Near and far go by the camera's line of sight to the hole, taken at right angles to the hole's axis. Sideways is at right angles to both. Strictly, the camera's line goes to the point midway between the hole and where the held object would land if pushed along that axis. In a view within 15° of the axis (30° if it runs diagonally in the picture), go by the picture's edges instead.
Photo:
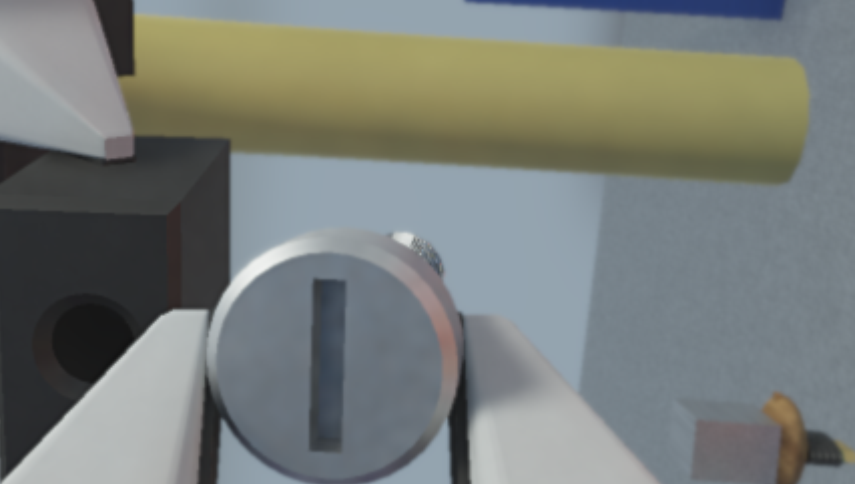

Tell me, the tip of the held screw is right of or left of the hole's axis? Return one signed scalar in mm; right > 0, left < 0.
25

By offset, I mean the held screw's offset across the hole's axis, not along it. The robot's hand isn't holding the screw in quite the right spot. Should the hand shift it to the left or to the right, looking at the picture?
It should shift it to the left.

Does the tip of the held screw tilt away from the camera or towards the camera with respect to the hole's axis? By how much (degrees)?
Away, 5°

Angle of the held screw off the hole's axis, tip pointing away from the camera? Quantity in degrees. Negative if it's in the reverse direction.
5

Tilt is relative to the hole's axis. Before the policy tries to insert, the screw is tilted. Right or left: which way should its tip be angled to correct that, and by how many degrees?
Left, 9 degrees

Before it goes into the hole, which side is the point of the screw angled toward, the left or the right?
It's angled toward the right.

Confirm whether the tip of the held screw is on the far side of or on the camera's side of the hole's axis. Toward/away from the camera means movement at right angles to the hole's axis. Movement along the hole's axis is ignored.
Camera's side
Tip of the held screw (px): (400, 275)
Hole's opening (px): (89, 349)
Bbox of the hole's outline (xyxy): [47, 308, 131, 389]
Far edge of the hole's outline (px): (74, 385)
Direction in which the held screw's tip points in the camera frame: [0.19, -0.11, 0.98]
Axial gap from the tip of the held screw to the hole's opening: 17 mm
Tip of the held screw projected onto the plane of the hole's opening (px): (401, 226)
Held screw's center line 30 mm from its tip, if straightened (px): (397, 408)
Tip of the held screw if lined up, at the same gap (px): (42, 413)
